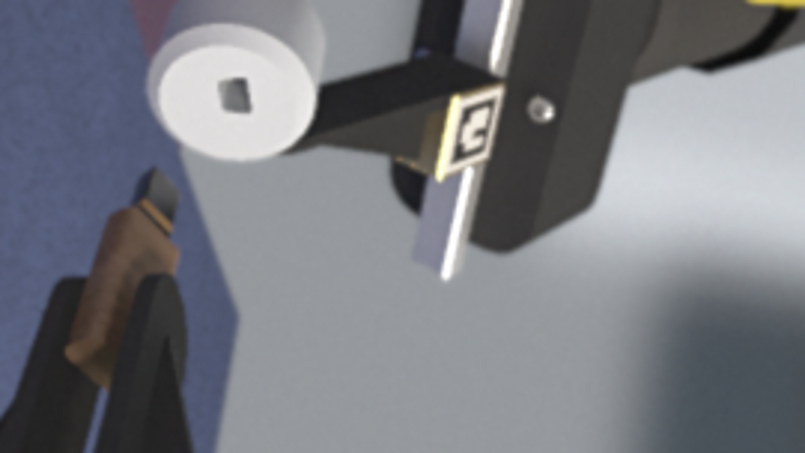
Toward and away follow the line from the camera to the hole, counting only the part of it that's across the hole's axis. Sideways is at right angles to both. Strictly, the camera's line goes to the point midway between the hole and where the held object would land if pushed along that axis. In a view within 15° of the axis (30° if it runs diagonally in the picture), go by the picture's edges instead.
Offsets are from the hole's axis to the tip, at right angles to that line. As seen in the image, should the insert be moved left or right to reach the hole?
Right
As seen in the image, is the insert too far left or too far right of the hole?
Too far left
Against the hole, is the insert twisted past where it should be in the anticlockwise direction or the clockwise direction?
anticlockwise
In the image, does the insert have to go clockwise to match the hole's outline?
Yes.
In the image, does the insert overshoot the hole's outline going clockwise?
No.
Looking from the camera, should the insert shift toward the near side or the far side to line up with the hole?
Near side
